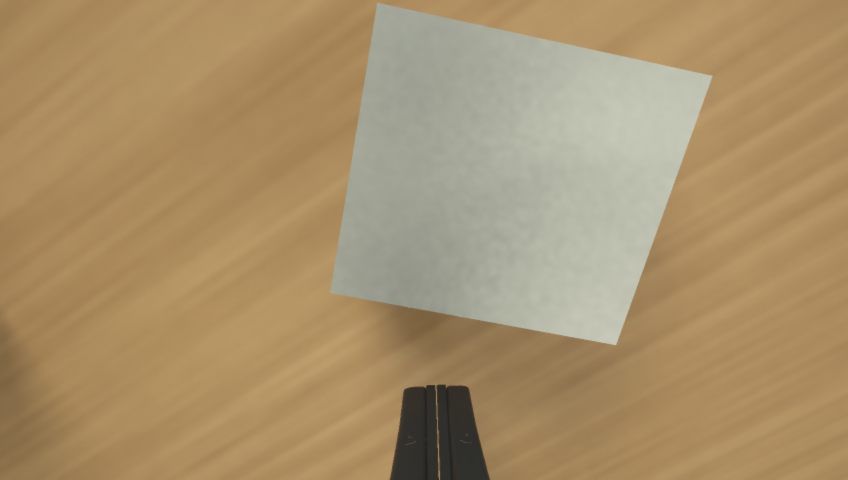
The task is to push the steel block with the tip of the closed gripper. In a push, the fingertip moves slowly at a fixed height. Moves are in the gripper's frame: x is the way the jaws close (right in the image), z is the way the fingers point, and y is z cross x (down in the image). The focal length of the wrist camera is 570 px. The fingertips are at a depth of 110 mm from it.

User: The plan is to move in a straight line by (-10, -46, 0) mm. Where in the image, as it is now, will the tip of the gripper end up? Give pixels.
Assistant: (369, 159)

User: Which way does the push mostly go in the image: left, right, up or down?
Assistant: up

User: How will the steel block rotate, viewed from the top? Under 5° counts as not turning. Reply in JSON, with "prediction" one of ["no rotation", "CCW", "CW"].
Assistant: {"prediction": "CW"}
